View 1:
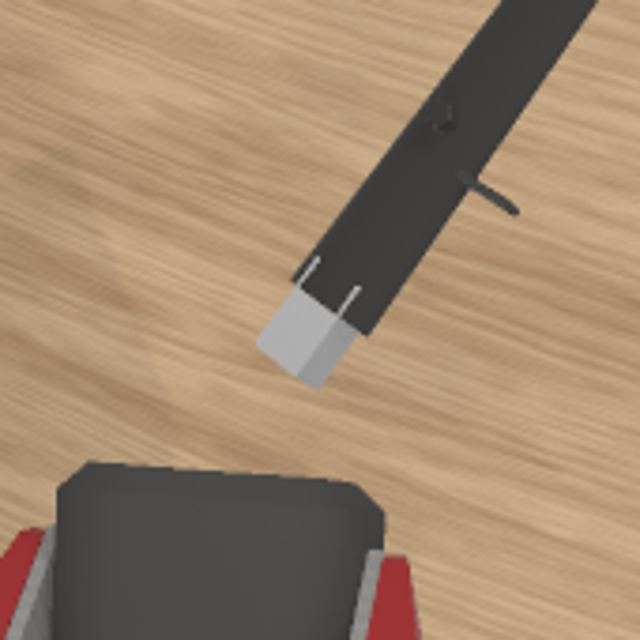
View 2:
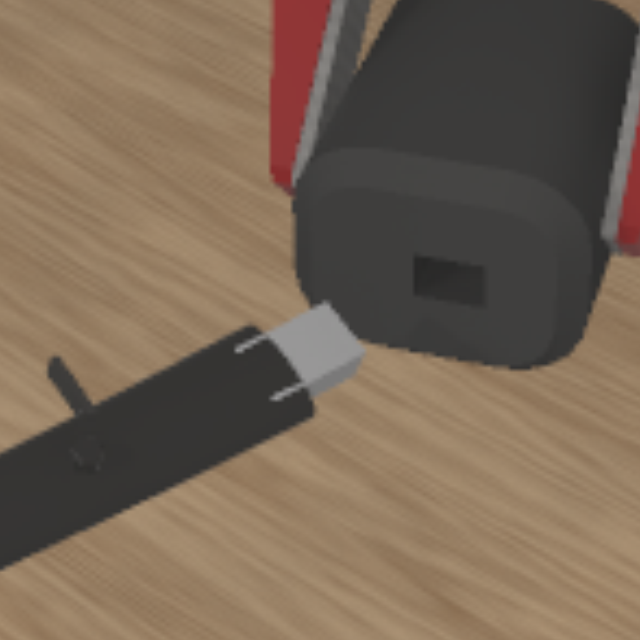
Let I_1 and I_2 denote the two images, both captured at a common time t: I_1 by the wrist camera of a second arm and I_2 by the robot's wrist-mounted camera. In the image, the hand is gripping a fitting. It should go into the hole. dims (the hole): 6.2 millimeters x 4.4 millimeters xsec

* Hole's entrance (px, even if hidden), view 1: (207, 473)
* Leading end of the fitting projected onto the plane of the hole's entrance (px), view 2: (376, 267)
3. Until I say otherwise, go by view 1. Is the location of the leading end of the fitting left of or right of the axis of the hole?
Right
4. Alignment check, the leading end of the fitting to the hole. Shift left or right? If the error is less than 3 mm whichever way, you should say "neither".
Left
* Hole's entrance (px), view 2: (448, 281)
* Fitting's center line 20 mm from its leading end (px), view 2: (133, 446)
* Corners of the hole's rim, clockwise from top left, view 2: (413, 254), (485, 267), (484, 308), (412, 295)
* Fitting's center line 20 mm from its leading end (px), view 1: (424, 174)
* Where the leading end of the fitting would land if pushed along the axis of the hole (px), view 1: (280, 478)
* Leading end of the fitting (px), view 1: (285, 367)
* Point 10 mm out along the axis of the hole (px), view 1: (213, 354)
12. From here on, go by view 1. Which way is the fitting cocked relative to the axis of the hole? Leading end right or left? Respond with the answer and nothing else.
Left
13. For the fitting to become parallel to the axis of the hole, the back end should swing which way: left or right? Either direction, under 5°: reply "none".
Left
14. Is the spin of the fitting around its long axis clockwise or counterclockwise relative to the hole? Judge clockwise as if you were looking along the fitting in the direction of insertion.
Clockwise
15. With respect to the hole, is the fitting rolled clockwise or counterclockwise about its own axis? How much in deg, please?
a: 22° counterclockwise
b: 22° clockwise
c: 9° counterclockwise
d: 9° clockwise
b
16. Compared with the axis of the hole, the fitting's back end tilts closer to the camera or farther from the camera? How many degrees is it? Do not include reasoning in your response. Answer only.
10° closer
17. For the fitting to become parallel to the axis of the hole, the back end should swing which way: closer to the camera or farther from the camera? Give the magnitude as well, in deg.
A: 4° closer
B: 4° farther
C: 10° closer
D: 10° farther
D
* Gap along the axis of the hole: 9.2 mm
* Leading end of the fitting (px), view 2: (341, 338)
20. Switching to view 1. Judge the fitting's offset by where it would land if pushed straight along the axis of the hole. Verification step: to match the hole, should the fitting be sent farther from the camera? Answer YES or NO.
YES
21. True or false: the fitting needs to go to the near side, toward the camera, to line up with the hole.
False
